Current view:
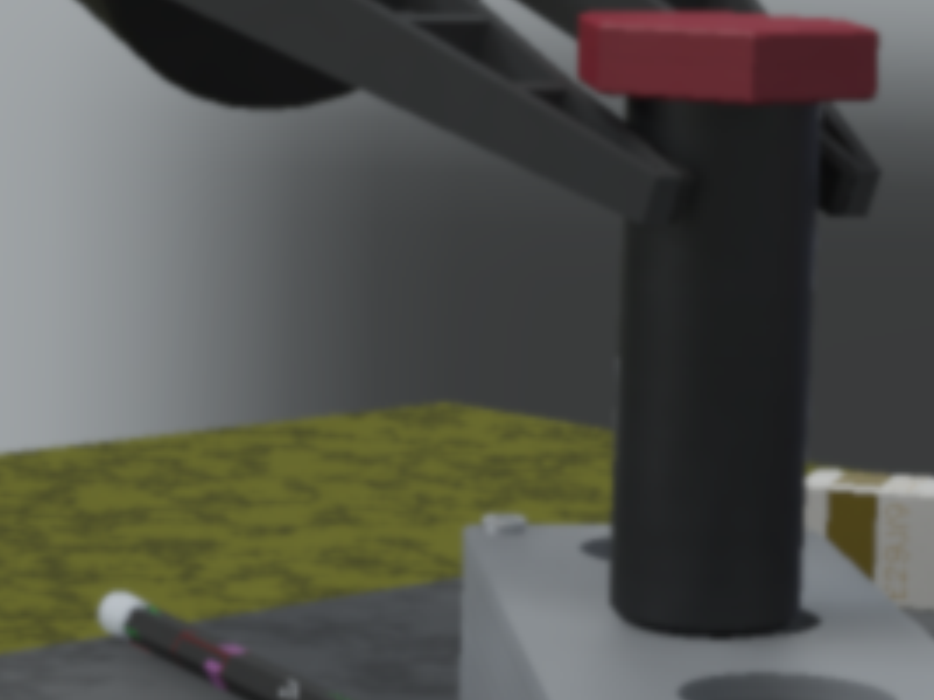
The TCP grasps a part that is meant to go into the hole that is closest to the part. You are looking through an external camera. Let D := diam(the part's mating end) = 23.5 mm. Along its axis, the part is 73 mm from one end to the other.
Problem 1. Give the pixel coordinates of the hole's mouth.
[721, 616]

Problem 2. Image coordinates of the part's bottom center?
[703, 619]

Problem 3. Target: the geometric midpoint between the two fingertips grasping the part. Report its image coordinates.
[764, 197]

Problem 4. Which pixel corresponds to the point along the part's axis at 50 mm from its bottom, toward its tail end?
[719, 213]

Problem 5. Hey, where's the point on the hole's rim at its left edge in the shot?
[622, 611]

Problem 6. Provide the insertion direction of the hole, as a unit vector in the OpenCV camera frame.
[-0.03, 1.00, 0.08]

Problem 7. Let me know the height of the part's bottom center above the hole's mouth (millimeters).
0.5 mm

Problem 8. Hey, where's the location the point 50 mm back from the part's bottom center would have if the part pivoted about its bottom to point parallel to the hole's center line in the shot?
[717, 212]

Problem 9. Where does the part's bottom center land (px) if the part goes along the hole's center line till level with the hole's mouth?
[703, 623]

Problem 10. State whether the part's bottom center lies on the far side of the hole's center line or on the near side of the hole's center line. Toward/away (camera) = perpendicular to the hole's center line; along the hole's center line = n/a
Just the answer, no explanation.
Near side

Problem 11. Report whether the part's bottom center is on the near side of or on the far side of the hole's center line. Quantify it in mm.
Near side, 4.8 mm

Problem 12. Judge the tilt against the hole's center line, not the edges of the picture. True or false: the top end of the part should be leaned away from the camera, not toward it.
True
